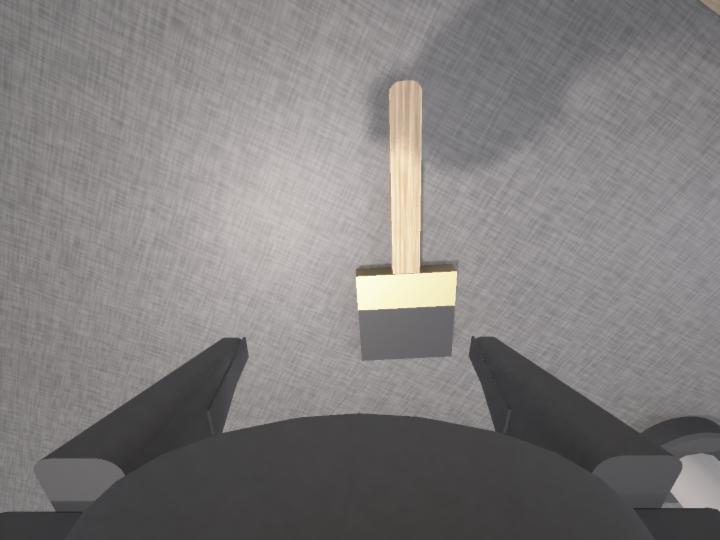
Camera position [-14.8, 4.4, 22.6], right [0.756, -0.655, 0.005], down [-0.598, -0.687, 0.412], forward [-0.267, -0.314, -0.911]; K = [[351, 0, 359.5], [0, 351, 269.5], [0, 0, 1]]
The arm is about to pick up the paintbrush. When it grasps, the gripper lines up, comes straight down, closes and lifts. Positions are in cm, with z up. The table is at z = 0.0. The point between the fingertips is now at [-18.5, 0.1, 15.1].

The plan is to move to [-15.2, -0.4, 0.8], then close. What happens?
It's held firmly, and lifts cleanly.

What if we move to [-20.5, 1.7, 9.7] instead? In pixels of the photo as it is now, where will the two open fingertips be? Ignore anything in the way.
[223, 266] and [367, 266]

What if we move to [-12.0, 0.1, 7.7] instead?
[409, 147] and [553, 146]

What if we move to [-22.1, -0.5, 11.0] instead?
[226, 342] and [371, 342]

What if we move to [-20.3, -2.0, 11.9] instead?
[282, 357] and [436, 356]
